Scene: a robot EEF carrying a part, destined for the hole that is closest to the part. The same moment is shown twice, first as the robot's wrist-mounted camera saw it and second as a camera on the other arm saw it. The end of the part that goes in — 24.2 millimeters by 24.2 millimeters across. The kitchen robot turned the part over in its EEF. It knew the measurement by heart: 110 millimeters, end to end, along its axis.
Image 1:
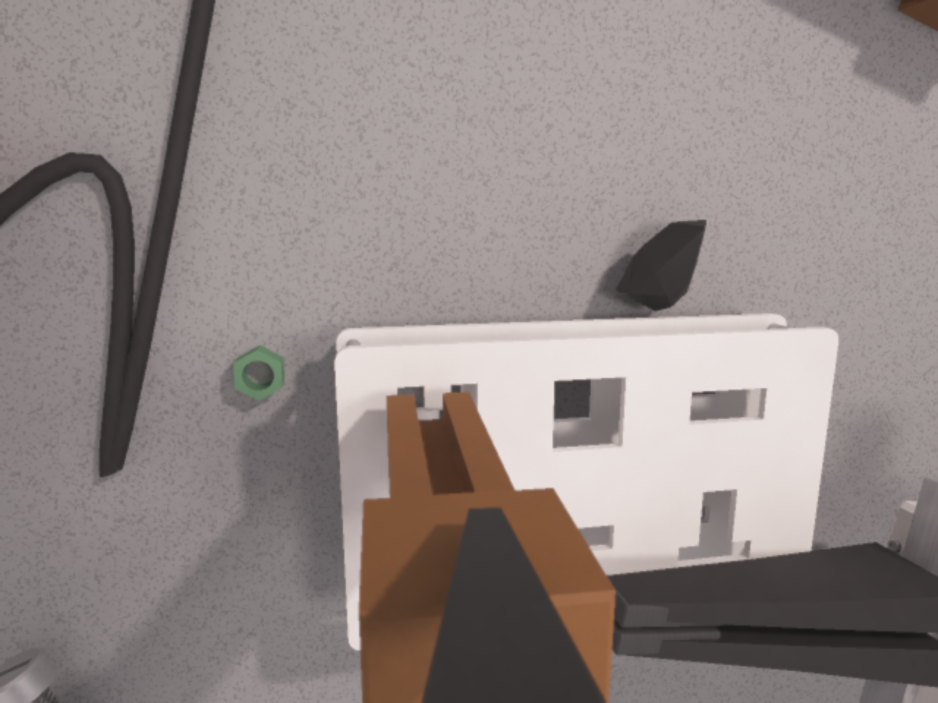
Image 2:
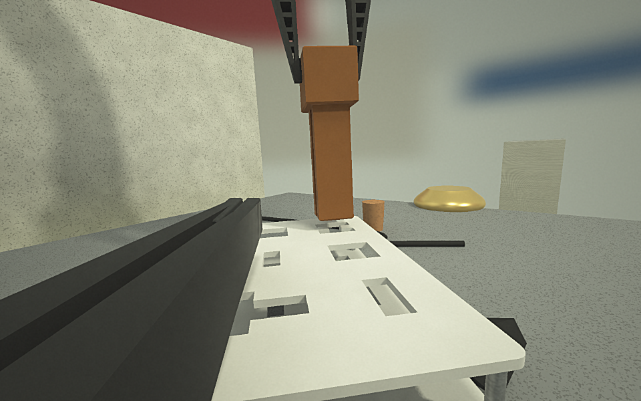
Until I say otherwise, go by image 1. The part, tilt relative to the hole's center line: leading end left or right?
Right
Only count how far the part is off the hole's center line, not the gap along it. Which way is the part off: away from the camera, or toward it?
toward
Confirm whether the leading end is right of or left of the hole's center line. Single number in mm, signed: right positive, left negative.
-4
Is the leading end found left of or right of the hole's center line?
Left
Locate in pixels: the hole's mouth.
(438, 423)
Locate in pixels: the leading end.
(428, 431)
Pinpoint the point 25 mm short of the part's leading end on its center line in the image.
(435, 464)
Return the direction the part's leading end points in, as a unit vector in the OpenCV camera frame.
[-0.14, -0.23, 0.96]
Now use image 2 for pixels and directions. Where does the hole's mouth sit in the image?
(334, 227)
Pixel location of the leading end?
(333, 217)
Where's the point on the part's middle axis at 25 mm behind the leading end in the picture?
(331, 182)
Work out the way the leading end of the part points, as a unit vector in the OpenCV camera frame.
[0.06, 0.99, 0.15]
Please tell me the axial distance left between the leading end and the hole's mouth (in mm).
7 mm
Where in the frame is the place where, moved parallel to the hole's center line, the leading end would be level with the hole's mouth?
(333, 226)
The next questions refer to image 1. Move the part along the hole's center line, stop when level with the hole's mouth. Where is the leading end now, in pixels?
(425, 423)
